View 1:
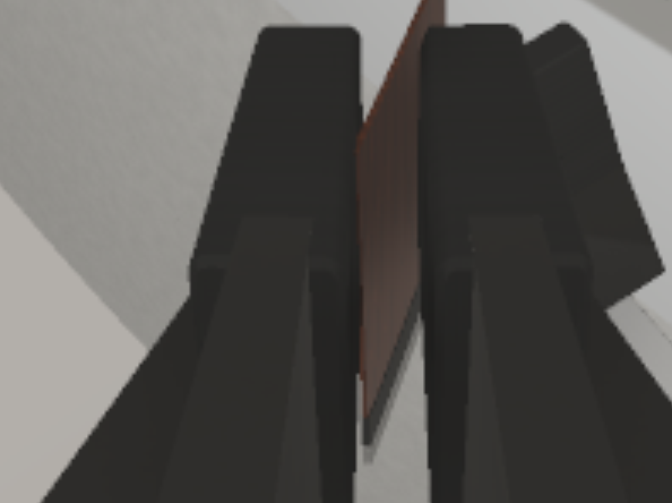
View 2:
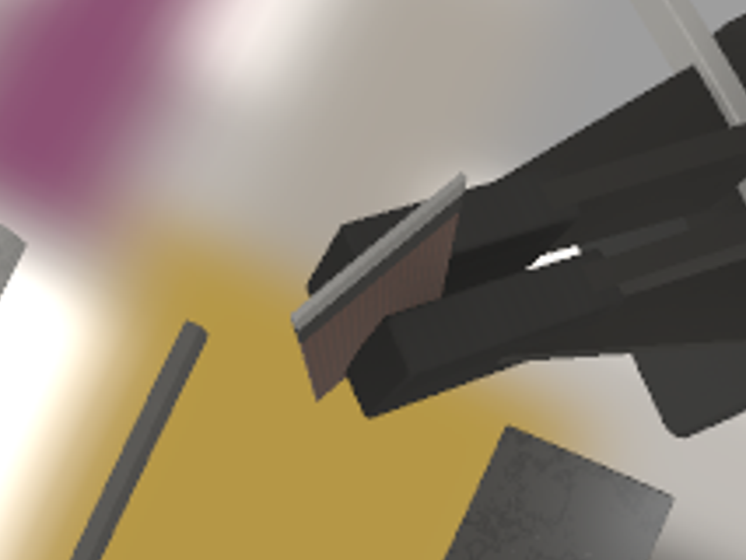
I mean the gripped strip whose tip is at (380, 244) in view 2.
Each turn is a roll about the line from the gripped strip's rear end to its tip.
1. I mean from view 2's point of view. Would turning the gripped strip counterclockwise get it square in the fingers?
no
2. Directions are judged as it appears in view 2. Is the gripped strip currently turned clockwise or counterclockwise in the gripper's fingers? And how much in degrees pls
counterclockwise, 17°
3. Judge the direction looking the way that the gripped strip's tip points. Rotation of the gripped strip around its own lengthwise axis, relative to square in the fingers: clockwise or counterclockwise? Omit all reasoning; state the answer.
clockwise
